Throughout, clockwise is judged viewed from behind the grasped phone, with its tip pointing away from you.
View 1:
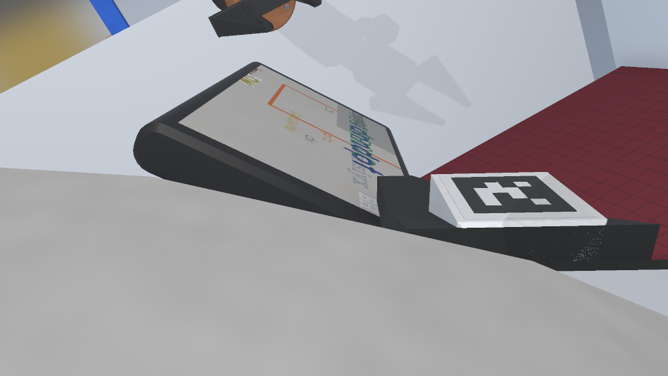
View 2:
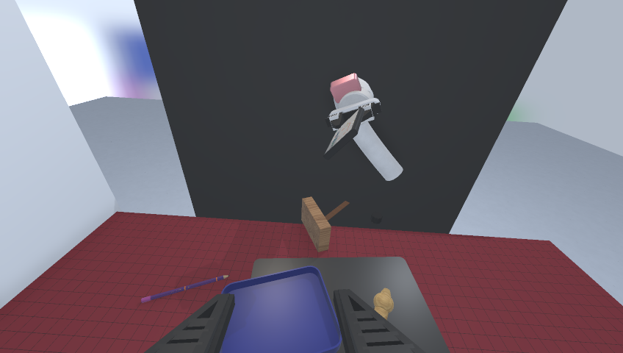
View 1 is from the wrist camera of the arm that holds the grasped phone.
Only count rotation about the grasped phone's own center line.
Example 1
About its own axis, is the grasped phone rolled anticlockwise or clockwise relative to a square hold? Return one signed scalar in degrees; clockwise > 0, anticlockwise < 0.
28
